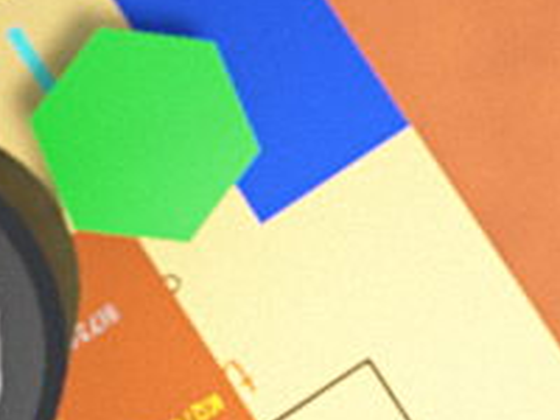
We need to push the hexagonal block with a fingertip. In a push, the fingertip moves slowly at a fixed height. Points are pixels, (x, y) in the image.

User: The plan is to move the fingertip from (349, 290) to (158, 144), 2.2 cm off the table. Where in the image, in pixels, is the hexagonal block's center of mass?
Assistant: (143, 133)

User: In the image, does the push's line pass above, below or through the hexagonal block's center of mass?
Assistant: Through it

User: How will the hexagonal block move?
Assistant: It slides along with almost no turn.
